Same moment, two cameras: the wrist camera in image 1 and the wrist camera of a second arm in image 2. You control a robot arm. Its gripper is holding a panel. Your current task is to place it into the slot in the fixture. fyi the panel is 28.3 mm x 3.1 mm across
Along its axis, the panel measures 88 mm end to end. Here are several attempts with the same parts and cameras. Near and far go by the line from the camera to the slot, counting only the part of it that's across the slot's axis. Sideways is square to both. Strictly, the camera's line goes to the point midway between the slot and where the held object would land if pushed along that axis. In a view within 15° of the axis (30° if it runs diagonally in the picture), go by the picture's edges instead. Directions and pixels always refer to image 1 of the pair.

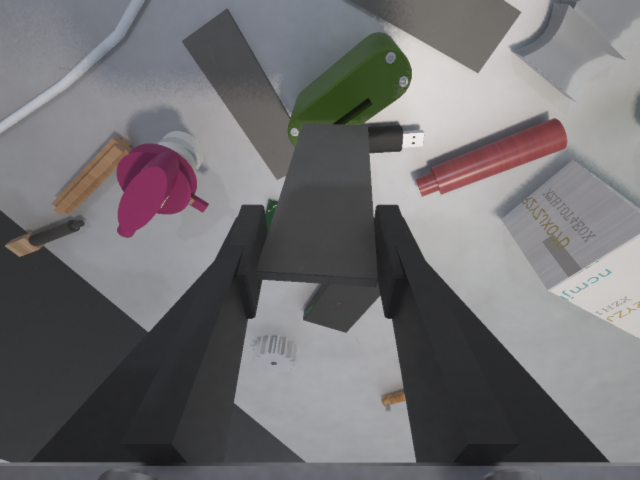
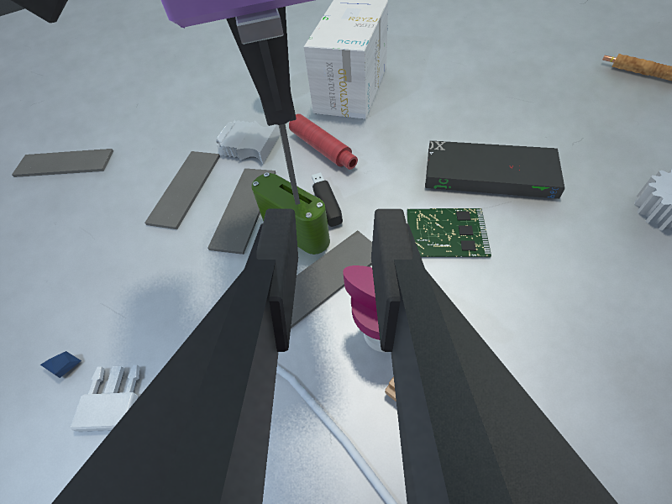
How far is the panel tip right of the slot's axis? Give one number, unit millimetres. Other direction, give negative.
-3.9

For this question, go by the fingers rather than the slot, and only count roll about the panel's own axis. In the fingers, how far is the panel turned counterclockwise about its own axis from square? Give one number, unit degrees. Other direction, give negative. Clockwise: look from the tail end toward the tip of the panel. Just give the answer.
0

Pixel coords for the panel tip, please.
(335, 127)

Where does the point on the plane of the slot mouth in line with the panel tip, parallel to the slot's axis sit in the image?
(335, 120)

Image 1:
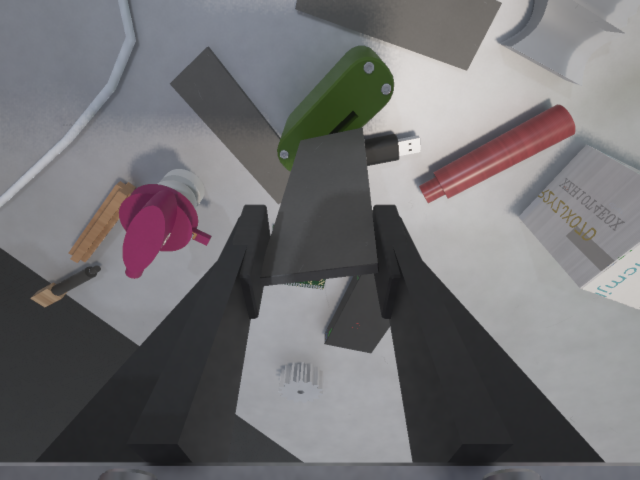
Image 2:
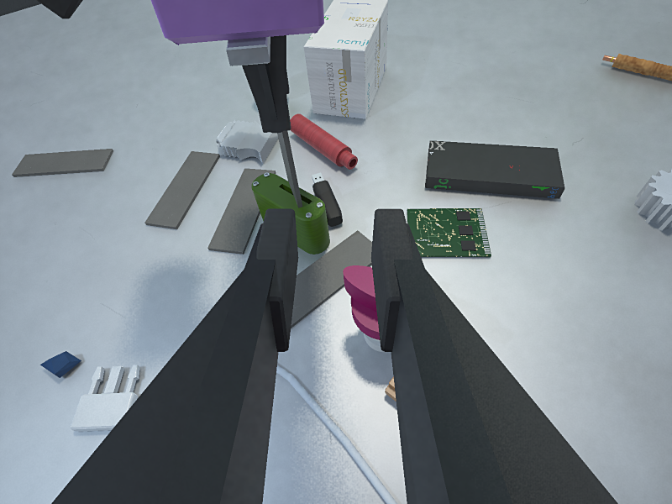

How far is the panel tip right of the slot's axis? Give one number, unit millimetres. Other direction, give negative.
0.0

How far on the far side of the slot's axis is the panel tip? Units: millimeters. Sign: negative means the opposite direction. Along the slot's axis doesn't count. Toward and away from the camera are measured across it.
0.0

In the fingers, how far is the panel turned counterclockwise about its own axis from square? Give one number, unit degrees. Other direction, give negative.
13

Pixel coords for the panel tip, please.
(331, 137)

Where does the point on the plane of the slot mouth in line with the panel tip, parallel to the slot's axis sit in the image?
(331, 136)

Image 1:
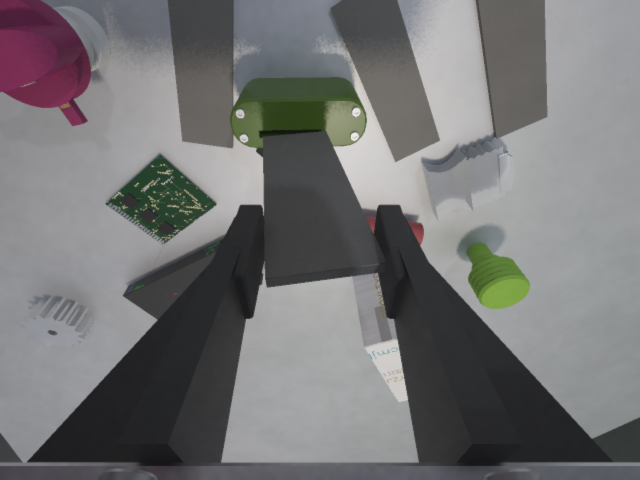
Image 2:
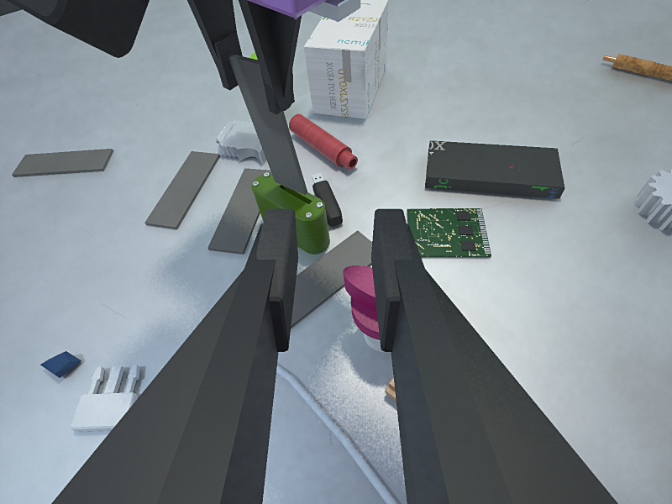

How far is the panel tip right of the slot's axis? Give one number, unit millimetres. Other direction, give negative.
2.1

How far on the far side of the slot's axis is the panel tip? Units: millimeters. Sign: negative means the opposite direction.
-0.8

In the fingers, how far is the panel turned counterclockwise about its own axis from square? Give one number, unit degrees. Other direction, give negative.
2

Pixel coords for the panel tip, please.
(294, 137)

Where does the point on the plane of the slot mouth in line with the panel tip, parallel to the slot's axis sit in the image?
(295, 132)

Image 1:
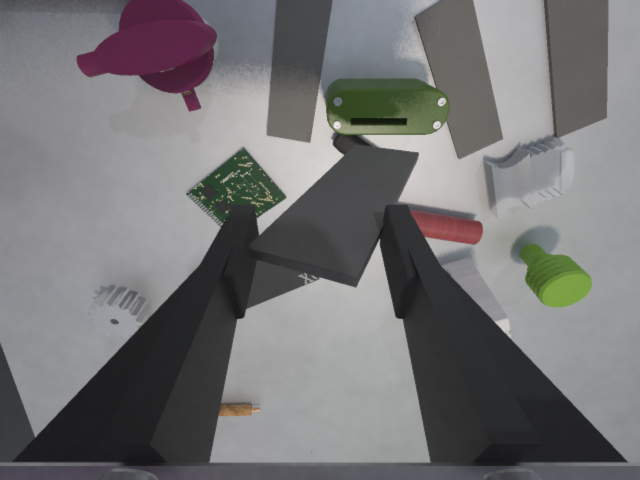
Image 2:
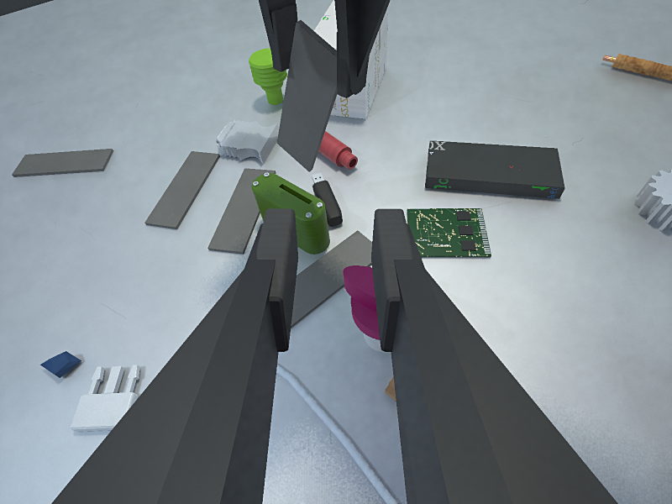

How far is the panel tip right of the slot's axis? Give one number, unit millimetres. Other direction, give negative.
-3.7

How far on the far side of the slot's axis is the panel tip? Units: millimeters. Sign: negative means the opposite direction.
4.3

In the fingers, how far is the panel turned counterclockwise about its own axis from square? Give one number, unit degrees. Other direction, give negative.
0

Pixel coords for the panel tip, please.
(386, 151)

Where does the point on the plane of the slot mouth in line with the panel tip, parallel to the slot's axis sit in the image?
(376, 133)

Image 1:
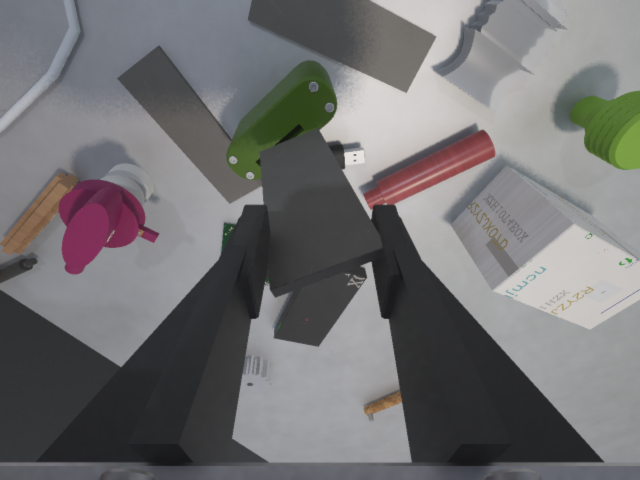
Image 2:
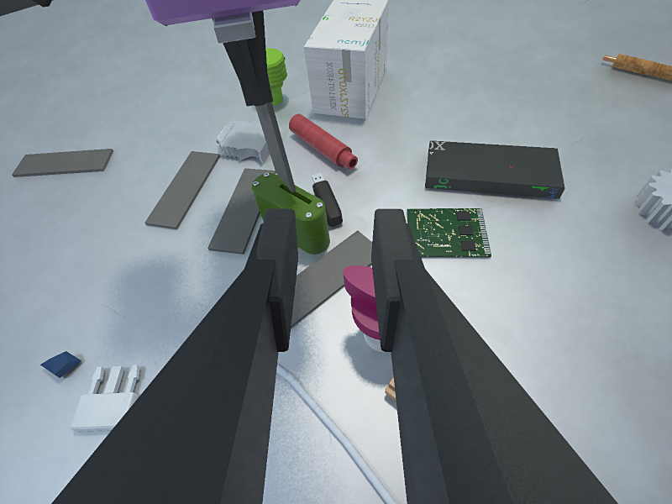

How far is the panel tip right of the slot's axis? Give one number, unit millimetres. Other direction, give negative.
4.9

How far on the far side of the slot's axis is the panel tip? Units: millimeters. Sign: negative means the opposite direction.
-5.4

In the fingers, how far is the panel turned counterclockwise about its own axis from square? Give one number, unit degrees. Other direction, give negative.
19

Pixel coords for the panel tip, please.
(290, 142)

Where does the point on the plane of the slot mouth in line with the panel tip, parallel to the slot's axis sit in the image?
(290, 136)
